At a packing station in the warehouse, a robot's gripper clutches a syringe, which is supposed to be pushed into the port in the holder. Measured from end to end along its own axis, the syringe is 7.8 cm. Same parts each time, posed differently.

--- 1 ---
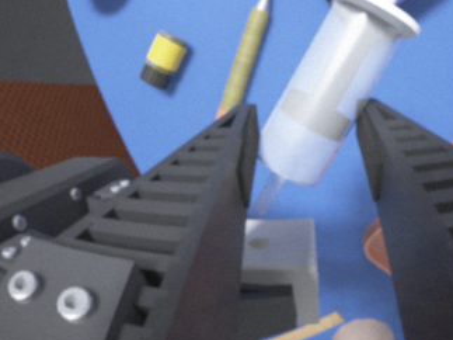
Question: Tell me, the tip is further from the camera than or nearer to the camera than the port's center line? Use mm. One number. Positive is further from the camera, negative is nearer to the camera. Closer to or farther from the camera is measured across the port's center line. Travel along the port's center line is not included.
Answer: 1.5
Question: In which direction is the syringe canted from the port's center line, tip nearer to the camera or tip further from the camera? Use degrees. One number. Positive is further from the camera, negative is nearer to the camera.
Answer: 9

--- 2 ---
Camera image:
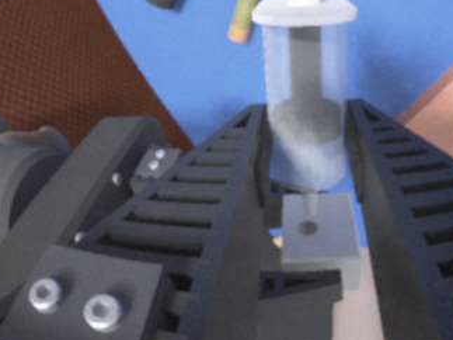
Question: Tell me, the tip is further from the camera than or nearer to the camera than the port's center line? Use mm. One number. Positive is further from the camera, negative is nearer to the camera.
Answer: -2.0
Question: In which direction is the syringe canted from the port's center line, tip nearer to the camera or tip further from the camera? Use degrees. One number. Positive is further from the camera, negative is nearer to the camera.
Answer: -4

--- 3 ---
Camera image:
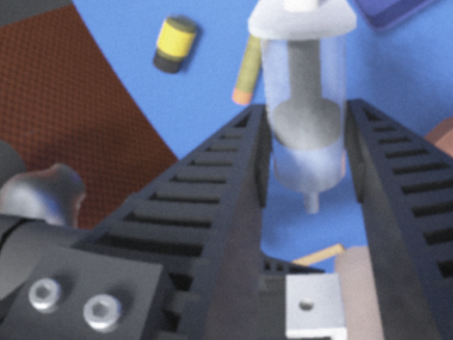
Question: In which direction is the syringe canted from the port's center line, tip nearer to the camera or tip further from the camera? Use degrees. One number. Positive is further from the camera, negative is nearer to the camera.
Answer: 0

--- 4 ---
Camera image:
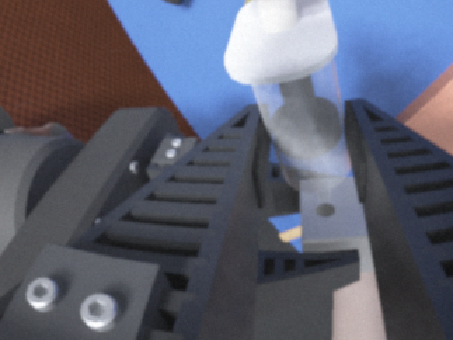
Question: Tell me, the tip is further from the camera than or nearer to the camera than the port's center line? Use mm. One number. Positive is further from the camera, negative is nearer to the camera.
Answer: -0.2
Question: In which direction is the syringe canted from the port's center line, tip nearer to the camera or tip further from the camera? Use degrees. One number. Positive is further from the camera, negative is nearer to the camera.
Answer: 11

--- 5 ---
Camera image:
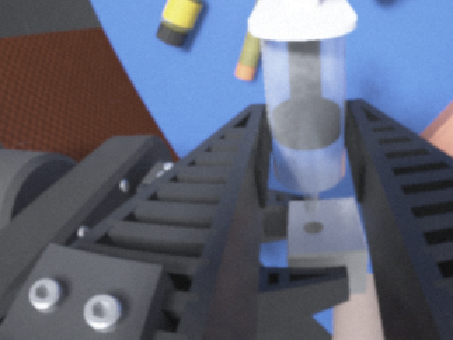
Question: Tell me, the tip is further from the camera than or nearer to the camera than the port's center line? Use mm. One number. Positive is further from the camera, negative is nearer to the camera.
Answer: -1.6
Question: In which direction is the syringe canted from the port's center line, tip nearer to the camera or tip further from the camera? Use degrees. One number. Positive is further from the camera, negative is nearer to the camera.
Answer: 10
